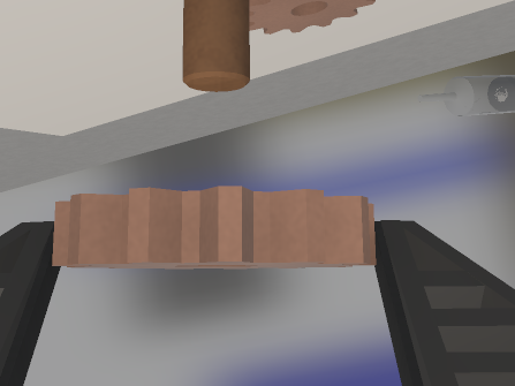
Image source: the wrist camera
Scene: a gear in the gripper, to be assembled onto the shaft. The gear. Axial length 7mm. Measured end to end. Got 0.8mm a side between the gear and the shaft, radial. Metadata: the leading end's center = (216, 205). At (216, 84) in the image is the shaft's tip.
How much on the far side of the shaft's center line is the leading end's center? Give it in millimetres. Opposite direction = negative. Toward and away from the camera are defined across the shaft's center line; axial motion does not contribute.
+0.6
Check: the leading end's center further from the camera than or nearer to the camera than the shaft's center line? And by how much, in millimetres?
further, 0.6 mm
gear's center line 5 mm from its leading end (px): (215, 247)
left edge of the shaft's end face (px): (186, 84)
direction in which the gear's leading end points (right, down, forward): [0.00, -0.97, 0.23]
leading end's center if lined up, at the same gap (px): (215, 204)
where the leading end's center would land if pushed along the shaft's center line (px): (216, 85)
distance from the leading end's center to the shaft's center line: 0.6 mm
